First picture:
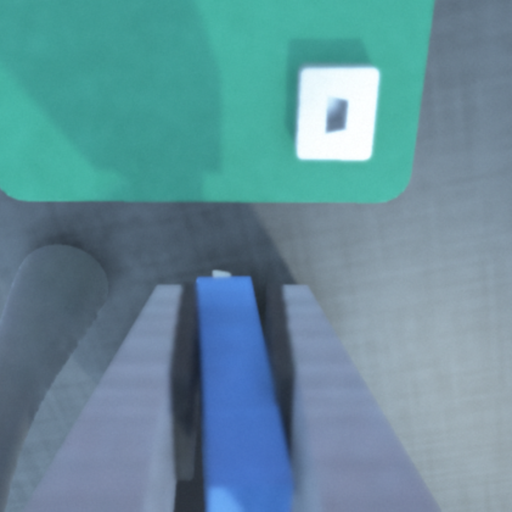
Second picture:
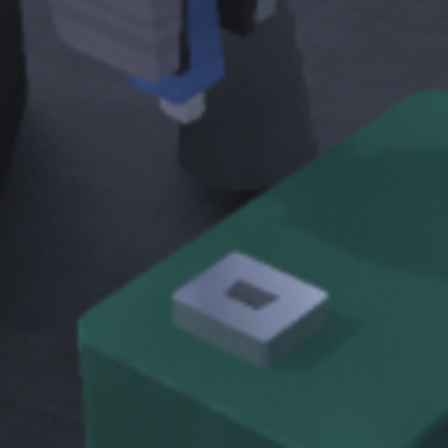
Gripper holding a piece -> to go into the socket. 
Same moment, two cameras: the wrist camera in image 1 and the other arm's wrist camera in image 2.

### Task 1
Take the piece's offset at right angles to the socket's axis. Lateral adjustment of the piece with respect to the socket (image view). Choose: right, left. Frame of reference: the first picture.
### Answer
Right
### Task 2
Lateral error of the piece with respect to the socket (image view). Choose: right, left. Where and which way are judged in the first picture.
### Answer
Left
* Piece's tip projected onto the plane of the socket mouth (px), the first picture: (221, 262)
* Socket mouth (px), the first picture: (336, 115)
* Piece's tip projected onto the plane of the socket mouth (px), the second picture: (183, 153)
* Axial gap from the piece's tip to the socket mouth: 5 mm
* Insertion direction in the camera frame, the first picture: [0.01, -0.40, 0.92]
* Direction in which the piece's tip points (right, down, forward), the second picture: [0.03, 0.83, 0.55]
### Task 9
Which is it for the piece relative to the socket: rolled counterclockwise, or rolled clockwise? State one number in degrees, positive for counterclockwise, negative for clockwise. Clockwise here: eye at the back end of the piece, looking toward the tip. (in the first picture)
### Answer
-2.4
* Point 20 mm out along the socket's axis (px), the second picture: (245, 136)
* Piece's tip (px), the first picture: (220, 281)
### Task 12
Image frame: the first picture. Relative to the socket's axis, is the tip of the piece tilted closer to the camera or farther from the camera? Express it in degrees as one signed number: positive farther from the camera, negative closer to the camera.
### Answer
-1.1
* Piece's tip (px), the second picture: (182, 115)
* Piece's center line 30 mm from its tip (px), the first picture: (240, 439)
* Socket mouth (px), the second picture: (250, 295)
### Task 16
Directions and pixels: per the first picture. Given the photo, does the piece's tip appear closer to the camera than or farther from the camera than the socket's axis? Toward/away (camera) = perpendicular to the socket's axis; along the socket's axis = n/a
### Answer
Farther
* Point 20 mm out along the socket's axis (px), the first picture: (364, 168)
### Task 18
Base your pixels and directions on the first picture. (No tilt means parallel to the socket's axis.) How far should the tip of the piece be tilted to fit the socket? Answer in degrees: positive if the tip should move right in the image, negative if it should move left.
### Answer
+5.6°
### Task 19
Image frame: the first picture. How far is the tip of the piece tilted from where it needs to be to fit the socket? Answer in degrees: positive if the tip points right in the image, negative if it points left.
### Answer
-5.6°
